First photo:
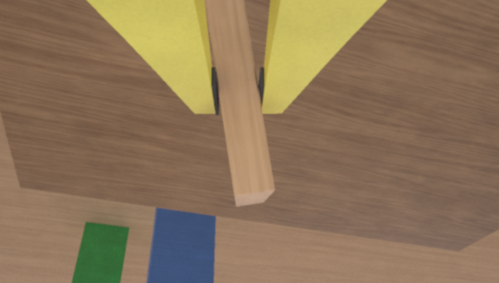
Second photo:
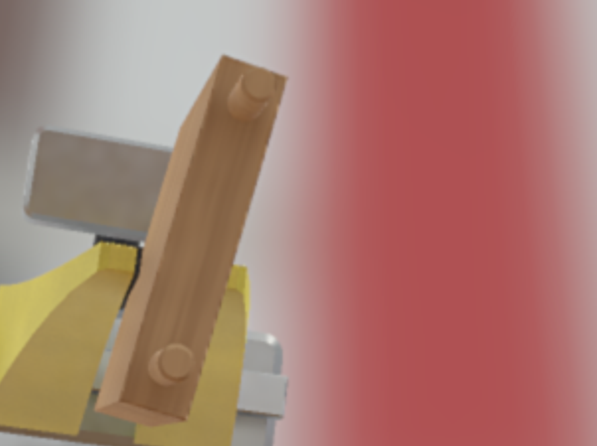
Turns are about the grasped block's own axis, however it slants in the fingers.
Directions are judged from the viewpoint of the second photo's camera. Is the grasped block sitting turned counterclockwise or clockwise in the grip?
clockwise
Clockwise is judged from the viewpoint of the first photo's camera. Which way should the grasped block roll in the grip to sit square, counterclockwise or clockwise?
clockwise
